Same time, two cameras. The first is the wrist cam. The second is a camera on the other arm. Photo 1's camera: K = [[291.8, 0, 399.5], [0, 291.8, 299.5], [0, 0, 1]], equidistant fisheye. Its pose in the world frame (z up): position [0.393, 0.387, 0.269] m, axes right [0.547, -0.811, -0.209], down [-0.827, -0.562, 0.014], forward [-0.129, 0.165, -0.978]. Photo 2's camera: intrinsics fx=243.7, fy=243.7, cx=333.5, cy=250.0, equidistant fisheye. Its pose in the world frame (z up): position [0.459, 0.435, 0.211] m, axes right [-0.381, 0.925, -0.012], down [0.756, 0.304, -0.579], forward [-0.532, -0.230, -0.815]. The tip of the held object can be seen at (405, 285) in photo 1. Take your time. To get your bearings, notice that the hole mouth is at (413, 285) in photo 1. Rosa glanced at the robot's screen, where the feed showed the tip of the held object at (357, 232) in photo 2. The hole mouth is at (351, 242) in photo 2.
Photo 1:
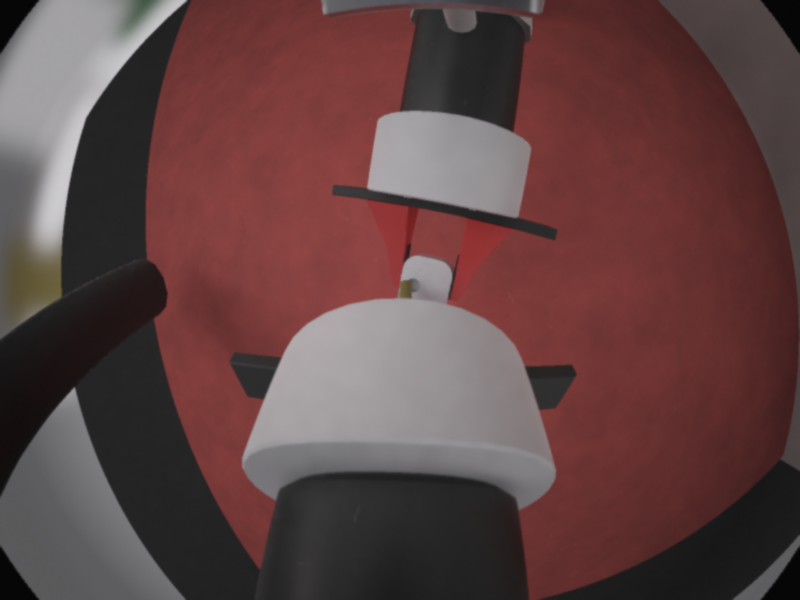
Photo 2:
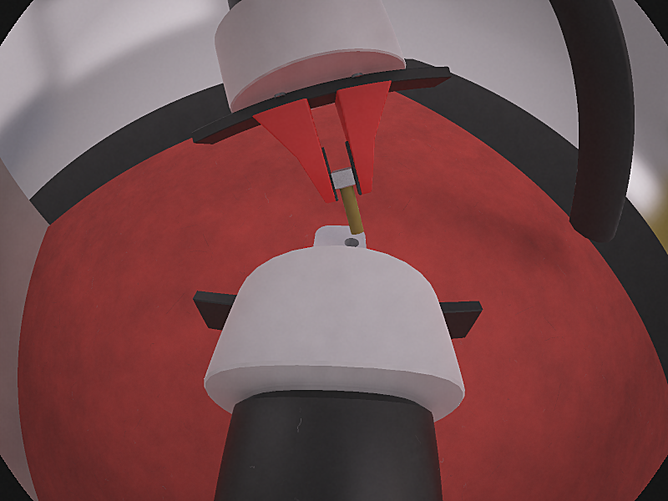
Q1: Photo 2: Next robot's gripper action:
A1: Tilt the held object's rear end 17.6° right and 17.8° towards the camera, pivoting on its tip. Move the held object 2.5 mm left and 0.9 mm away from the camera. Then push it straight in.
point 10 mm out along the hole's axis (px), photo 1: (408, 288)
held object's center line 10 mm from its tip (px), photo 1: (405, 295)
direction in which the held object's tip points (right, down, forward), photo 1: [0.04, -0.57, 0.82]
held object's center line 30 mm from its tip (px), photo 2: (342, 174)
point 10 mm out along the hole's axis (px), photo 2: (352, 227)
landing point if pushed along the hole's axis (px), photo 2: (356, 244)
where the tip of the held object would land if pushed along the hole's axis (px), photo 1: (409, 282)
